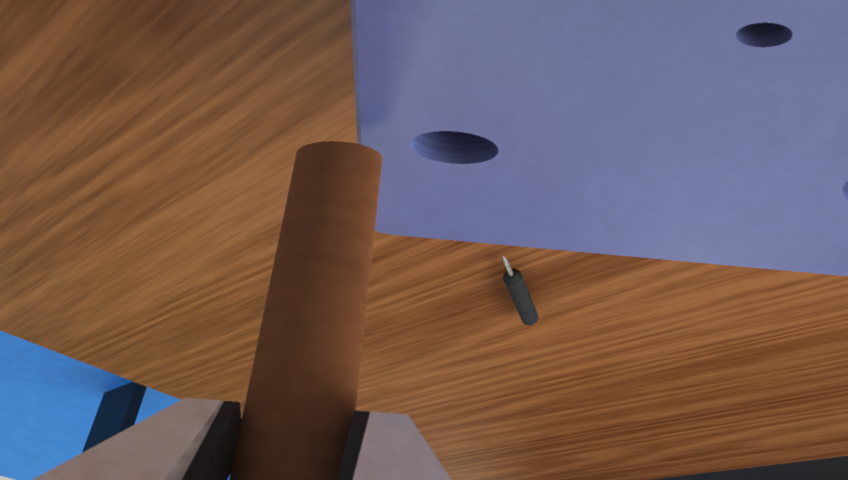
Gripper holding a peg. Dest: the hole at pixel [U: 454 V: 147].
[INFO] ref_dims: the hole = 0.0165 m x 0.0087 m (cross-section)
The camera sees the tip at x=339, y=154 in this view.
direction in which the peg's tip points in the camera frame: [0.04, -0.82, 0.57]
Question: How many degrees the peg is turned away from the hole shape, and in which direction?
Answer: 2° counterclockwise
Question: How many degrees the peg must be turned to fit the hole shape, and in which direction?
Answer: 2° clockwise
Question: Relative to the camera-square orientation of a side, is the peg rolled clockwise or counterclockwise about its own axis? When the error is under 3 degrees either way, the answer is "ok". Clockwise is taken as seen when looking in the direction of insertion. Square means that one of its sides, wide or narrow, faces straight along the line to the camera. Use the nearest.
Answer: counterclockwise
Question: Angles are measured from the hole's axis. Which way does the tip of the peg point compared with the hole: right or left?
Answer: Left
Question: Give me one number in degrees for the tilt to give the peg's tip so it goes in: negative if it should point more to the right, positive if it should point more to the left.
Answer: -2°
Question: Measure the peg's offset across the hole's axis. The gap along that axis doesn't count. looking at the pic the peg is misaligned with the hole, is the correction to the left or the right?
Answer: to the right
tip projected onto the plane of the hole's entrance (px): x=344, y=132
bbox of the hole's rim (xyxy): [411, 131, 498, 163]
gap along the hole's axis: 5 mm
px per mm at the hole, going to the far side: 3.7
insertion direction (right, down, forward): [0.08, -0.82, 0.57]
